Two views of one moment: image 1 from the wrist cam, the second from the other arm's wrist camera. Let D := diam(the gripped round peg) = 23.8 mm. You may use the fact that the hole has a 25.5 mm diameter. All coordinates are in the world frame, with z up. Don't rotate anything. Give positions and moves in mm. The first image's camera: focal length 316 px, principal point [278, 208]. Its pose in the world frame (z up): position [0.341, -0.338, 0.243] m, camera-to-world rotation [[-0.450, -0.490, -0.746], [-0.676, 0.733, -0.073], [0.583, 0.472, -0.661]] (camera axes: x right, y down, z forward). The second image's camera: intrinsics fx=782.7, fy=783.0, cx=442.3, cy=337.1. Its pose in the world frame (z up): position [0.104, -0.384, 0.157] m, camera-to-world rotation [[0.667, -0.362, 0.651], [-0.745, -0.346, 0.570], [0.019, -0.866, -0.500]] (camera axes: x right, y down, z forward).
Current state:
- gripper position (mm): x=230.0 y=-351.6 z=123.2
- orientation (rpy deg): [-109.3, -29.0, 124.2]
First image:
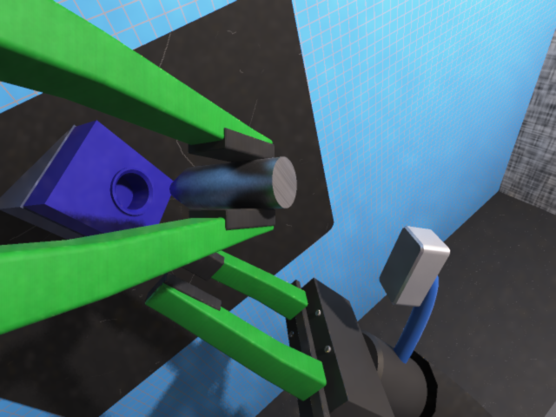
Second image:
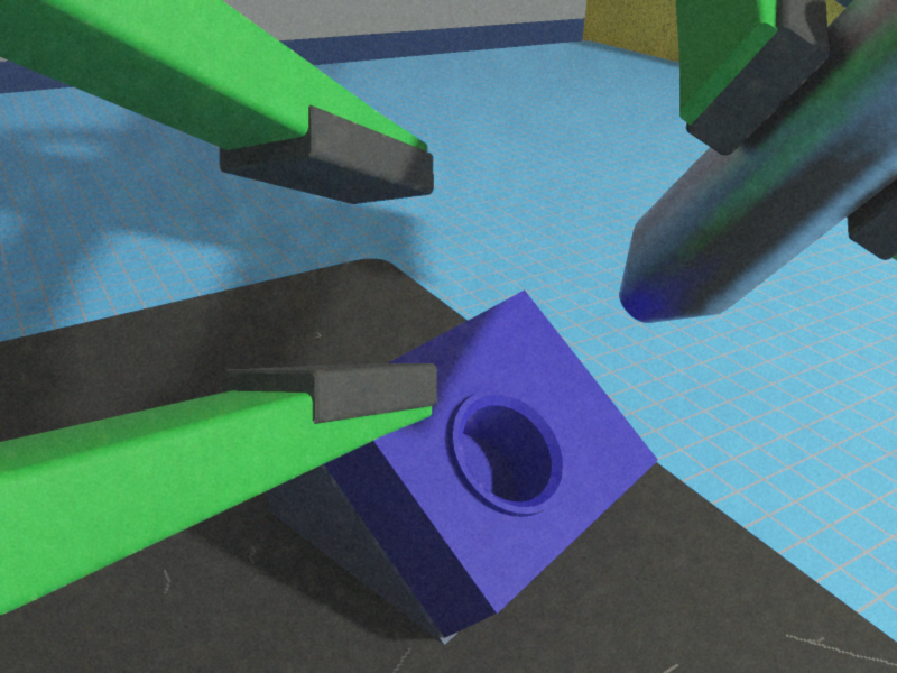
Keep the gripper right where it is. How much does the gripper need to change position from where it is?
x=0.0 y=0.0 z=0.0
